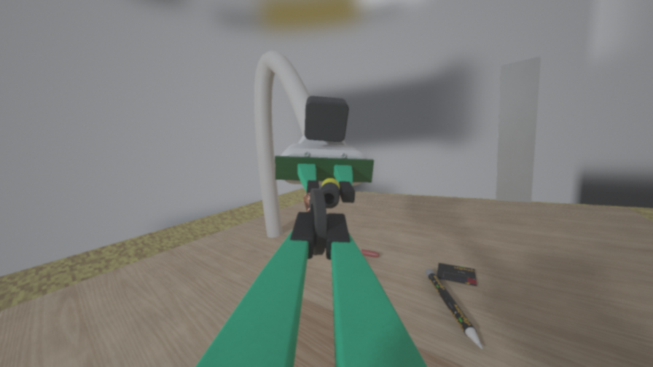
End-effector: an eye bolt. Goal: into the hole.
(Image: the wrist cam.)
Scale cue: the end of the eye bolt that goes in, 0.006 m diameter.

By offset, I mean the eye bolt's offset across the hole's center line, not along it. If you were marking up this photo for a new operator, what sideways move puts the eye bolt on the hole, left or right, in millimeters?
Right, 11 mm

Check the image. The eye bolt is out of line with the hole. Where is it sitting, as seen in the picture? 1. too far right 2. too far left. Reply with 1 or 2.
2

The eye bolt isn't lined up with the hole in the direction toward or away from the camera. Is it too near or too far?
Too near

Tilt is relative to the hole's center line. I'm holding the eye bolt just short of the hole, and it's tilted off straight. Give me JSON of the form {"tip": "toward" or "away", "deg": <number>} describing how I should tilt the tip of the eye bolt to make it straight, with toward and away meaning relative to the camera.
{"tip": "toward", "deg": 4}

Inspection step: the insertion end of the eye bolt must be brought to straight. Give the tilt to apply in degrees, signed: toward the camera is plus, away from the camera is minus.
4°

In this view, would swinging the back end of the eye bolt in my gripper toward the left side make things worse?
No

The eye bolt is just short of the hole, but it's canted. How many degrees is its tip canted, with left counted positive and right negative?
+14°

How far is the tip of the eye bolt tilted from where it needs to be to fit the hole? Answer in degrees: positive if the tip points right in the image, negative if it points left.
-14°
